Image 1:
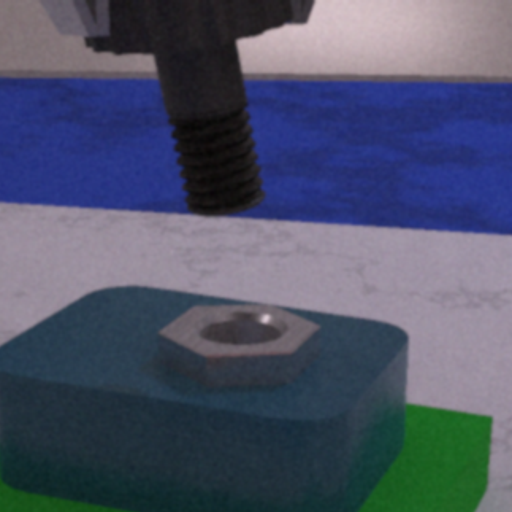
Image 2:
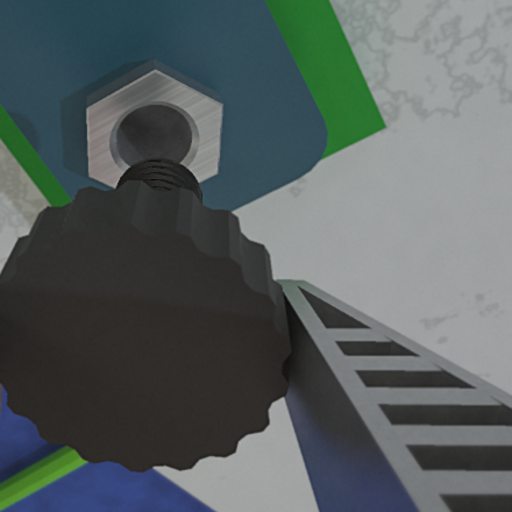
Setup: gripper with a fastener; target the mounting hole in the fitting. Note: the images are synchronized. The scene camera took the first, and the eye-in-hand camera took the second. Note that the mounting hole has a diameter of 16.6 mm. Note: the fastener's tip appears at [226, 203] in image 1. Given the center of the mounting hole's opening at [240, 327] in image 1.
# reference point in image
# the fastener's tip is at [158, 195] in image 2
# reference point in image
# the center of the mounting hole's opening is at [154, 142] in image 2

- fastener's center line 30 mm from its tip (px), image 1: [194, 47]
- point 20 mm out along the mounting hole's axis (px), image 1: [239, 232]
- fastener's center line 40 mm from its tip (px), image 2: [134, 337]
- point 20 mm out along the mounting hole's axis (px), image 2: [162, 190]
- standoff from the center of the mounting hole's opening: 25 mm
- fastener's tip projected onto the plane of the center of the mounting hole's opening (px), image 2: [148, 133]
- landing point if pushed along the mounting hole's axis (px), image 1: [228, 326]

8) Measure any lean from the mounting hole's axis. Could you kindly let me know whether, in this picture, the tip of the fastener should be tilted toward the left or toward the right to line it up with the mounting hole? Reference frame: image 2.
The tip should be tilted toward the left.

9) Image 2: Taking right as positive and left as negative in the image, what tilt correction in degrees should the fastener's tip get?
-8.6°

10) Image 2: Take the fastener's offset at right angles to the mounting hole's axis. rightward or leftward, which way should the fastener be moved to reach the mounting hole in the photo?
rightward

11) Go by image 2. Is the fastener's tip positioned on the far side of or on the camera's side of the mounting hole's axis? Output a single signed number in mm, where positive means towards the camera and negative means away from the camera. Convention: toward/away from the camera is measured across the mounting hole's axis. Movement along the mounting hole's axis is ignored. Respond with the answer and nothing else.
2

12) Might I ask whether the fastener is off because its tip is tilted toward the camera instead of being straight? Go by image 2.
No

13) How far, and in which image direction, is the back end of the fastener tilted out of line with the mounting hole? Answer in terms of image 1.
10.0° to the left

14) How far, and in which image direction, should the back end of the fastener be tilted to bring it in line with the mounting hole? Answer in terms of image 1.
10.0° to the right
